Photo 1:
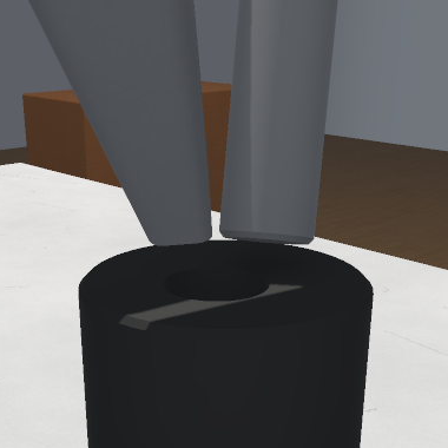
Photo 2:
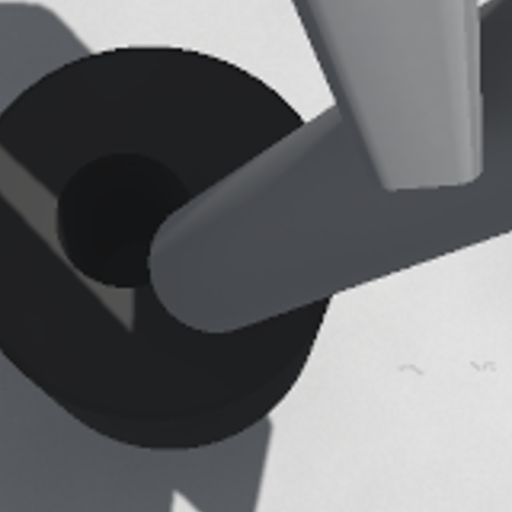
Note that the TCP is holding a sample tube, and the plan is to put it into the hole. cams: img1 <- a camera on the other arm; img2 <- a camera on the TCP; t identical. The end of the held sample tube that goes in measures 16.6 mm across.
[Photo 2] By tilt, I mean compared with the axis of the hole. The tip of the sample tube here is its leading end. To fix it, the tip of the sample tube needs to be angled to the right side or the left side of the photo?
It needs to be angled to the right side.
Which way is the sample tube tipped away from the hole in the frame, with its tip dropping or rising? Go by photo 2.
rising
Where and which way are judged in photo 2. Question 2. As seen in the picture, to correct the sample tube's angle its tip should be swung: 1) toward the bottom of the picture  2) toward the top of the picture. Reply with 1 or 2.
1
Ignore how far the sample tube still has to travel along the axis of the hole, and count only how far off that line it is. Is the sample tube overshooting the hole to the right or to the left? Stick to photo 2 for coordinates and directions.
right
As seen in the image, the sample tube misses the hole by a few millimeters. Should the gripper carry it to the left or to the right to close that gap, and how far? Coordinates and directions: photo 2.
To the left, 11 mm
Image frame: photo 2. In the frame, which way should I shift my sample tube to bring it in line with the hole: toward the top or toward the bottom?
top
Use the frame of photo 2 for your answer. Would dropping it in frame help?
No
